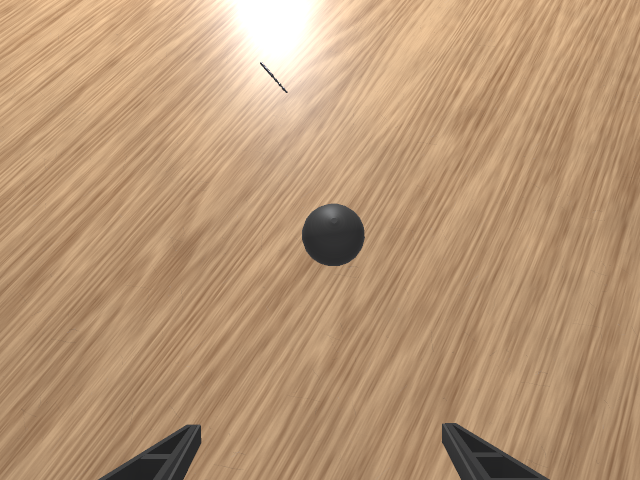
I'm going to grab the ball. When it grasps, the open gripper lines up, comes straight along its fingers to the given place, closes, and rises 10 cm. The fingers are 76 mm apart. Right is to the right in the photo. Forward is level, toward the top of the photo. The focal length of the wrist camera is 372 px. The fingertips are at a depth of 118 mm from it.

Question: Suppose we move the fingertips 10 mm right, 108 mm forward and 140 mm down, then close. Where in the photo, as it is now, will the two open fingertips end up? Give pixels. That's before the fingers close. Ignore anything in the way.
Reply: [284, 265] and [382, 265]

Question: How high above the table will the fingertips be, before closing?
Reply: 20 mm

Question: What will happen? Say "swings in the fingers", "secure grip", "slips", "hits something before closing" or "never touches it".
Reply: slips

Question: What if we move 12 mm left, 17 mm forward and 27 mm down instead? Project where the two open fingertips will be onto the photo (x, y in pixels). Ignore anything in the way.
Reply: [195, 382] and [385, 381]
